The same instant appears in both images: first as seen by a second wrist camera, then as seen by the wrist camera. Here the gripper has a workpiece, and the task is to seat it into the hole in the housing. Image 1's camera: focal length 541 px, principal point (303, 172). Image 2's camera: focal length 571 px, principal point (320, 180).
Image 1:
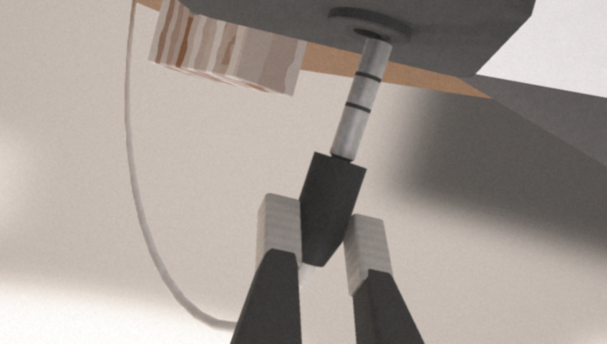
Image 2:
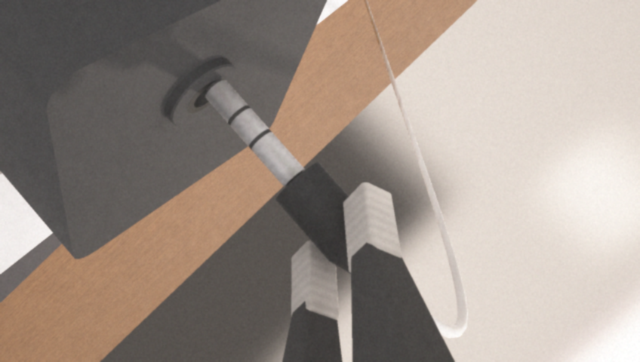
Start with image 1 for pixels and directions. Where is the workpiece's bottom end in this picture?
(380, 39)
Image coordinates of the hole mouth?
(367, 33)
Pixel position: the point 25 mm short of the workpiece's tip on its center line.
(347, 140)
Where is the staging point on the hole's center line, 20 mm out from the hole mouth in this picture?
(344, 116)
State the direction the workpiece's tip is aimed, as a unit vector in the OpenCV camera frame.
[0.31, -0.95, -0.06]
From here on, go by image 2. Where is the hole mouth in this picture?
(205, 96)
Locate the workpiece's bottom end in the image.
(213, 86)
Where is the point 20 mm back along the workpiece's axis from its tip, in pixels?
(269, 149)
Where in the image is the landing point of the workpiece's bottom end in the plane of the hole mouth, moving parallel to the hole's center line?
(212, 85)
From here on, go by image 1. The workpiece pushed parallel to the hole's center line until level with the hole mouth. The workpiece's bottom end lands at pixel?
(381, 38)
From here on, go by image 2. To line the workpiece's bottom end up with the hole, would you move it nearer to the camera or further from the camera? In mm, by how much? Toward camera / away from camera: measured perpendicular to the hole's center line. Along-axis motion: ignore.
further, 2.0 mm
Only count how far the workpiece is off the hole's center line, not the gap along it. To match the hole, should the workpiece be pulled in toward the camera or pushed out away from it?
Pushed out
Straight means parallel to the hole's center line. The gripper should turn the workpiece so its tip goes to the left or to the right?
So the tip goes to the left.
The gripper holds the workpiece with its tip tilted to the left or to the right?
The tip is tilted to the right.
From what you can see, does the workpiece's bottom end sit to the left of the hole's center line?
no
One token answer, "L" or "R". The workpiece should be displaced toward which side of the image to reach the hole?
L
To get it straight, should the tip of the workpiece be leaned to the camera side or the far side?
Lean it 3° to the far side.
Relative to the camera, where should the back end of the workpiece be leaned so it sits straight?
Toward the camera
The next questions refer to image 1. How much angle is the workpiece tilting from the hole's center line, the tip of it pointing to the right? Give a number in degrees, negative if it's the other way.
3
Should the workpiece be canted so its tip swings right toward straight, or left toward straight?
Left
